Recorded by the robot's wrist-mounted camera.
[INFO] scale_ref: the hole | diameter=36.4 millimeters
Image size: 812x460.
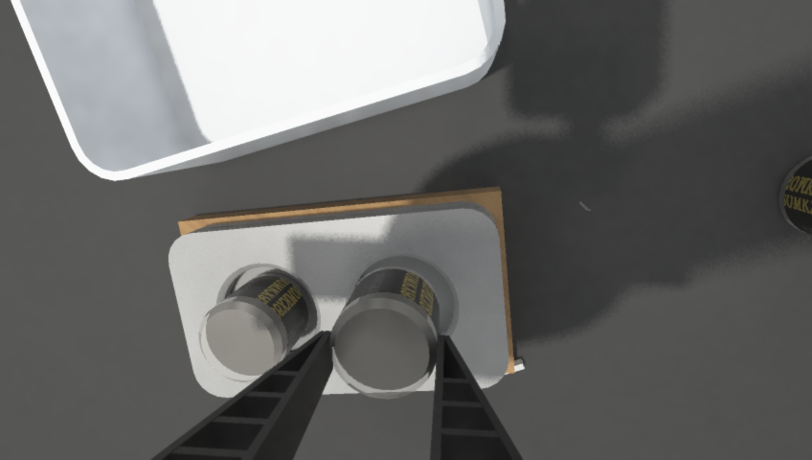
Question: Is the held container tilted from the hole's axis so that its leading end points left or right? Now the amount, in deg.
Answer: left, 2.1°
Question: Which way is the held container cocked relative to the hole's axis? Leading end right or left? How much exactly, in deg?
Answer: left, 2.1°
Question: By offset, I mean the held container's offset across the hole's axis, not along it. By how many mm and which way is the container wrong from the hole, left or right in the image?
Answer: 2.1 mm left
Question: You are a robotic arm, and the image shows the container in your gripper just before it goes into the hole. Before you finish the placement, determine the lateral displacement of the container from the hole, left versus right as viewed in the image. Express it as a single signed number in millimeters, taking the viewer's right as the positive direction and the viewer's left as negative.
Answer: -2.1 mm
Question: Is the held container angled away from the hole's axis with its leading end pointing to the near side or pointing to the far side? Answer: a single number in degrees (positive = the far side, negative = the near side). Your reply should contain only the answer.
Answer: 1.4
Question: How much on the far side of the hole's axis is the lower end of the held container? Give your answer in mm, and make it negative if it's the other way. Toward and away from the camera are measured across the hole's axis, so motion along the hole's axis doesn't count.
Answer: -5.3
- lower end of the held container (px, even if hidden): (395, 307)
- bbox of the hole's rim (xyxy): [351, 258, 453, 354]
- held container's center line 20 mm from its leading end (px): (387, 333)
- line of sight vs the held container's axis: 22.5°
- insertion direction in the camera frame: [0.13, -0.23, 0.97]
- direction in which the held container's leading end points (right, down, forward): [0.09, -0.22, 0.97]
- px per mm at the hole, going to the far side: 2.6
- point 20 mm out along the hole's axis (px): (392, 332)
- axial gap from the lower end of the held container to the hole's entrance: 13.5 mm
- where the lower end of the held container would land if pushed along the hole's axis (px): (401, 292)
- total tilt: 2.5°
